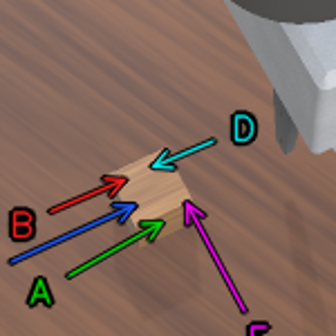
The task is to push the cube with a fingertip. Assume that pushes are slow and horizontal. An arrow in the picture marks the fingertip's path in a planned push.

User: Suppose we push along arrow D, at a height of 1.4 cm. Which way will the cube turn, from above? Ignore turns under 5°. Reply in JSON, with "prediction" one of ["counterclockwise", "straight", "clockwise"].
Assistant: {"prediction": "counterclockwise"}
